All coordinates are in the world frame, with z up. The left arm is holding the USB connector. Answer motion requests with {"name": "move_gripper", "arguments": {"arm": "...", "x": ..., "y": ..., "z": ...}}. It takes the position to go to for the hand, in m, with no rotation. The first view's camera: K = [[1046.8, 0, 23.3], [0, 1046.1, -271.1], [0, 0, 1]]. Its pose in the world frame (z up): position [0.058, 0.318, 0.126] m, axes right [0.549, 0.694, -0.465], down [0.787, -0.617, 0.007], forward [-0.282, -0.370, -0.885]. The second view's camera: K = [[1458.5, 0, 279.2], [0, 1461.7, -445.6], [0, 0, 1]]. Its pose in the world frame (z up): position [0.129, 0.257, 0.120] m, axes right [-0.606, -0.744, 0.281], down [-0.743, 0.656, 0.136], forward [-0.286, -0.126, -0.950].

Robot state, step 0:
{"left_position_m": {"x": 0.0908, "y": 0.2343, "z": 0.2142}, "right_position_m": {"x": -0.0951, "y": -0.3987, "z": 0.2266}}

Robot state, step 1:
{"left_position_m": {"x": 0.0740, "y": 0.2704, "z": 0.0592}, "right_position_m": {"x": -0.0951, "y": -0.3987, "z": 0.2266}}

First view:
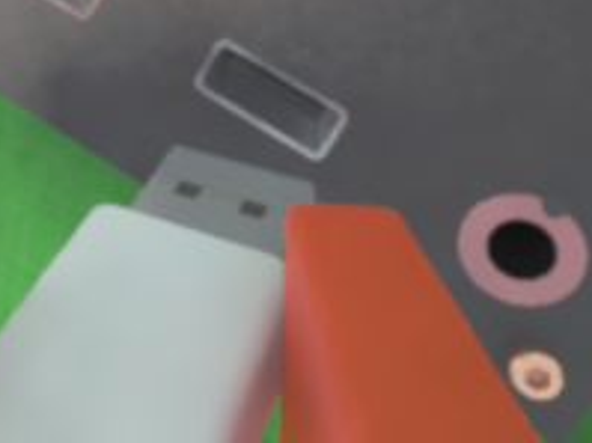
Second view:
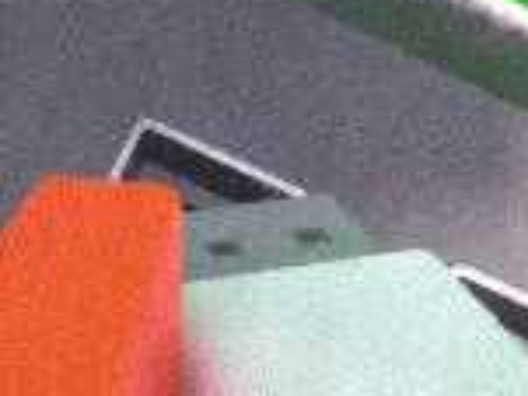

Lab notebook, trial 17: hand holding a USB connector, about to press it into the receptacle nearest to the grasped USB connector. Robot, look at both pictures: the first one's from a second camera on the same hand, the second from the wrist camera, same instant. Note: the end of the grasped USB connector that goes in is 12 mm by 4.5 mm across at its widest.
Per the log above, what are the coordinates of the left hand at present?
{"x": 0.0740, "y": 0.2704, "z": 0.0592}
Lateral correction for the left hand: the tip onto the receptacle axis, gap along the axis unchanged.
{"name": "move_gripper", "arguments": {"arm": "left", "x": 0.0732, "y": 0.2732, "z": 0.0591}}
